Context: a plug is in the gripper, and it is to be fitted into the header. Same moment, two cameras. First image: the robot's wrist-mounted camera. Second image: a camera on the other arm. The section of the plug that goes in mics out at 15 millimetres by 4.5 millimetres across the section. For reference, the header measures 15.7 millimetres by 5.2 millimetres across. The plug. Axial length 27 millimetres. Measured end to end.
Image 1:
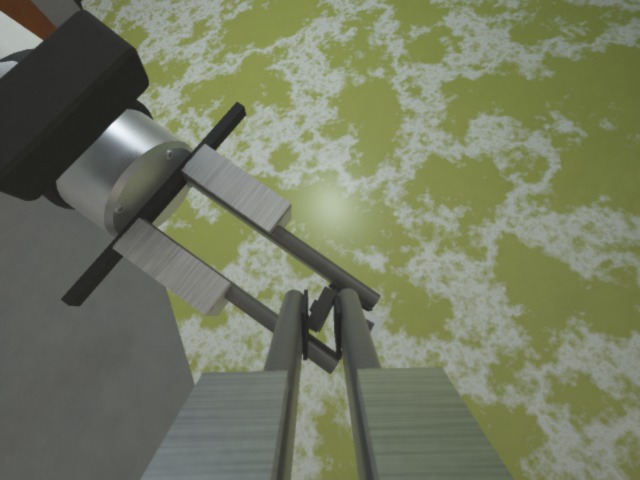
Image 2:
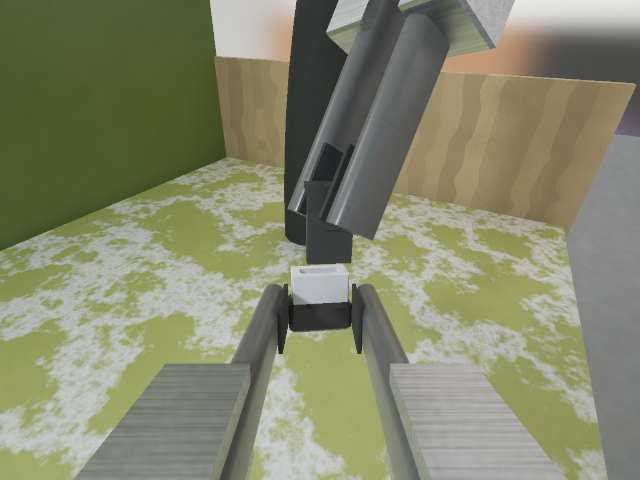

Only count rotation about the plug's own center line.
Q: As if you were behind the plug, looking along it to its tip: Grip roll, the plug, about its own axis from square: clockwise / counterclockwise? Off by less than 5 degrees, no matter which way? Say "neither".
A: clockwise
